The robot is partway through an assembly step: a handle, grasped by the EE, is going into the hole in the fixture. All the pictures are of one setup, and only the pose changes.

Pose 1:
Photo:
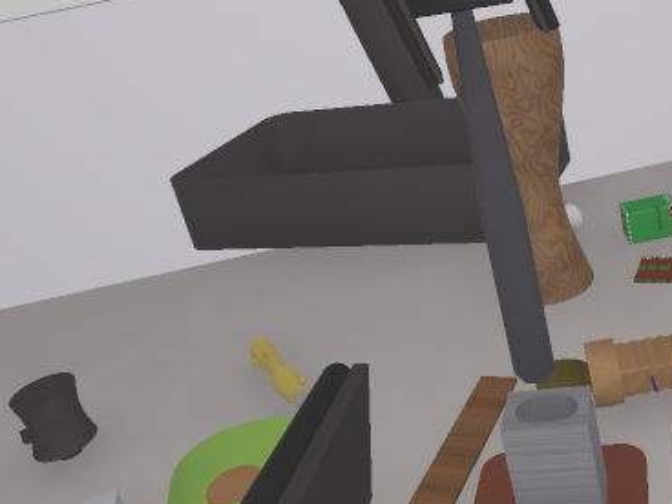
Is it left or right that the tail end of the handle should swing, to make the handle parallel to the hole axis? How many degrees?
0 degrees

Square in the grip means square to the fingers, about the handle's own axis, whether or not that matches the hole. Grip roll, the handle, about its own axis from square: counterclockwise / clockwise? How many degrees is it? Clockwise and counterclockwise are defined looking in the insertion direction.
Clockwise, 15 degrees

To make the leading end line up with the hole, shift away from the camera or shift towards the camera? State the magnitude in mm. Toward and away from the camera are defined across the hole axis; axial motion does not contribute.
Towards, 1.3 mm

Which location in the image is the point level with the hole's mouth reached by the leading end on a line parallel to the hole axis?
[542, 406]

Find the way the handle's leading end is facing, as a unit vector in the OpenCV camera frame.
[0.18, 0.92, 0.35]

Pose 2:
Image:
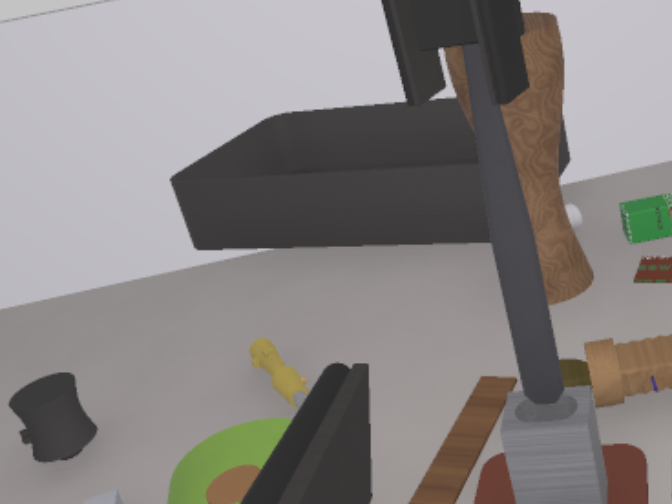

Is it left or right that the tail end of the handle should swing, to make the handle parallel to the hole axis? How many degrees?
0 degrees

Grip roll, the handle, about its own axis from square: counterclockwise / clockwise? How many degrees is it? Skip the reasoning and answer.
Counterclockwise, 21 degrees

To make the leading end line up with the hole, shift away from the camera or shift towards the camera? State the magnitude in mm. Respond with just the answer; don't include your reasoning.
Towards, 2.4 mm

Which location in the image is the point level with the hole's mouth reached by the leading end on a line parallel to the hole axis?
[546, 403]

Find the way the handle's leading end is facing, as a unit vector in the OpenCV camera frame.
[0.18, 0.92, 0.36]
